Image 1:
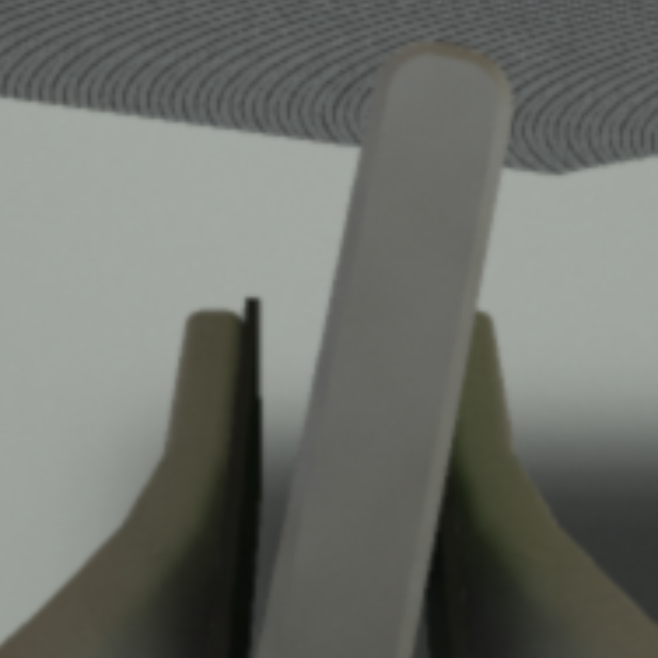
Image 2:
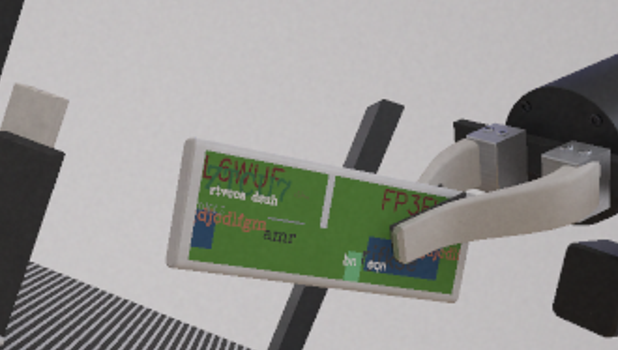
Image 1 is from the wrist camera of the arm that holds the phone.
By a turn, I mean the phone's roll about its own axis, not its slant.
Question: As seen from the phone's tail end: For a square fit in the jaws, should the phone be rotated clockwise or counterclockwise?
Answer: counterclockwise

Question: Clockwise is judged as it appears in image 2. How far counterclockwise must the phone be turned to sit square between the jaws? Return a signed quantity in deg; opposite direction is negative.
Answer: -12

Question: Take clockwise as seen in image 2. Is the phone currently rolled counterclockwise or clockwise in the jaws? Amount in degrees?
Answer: counterclockwise, 12°
